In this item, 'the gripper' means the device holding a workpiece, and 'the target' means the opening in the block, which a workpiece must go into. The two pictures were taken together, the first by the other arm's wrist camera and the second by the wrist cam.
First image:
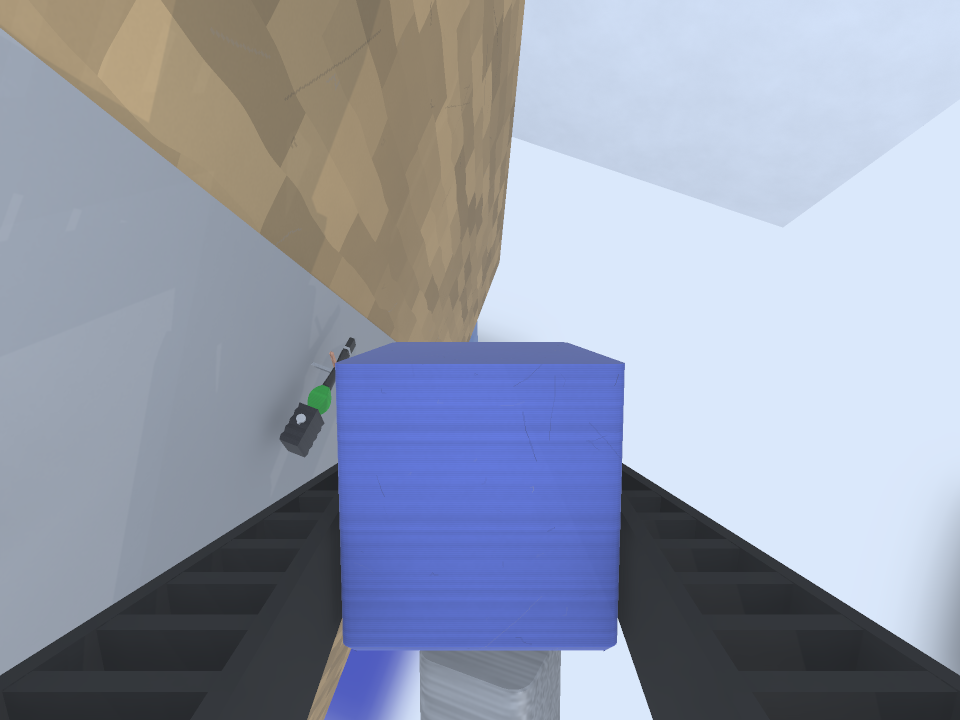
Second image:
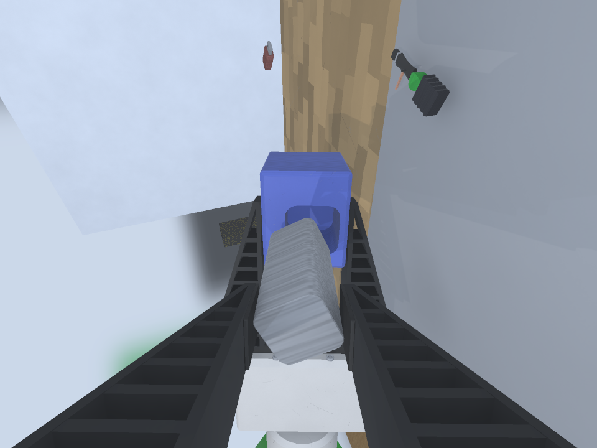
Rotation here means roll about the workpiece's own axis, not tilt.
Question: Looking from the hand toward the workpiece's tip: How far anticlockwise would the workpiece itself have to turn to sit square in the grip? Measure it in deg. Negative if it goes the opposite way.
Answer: -27
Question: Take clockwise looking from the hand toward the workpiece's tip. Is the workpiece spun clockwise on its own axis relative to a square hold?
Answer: no
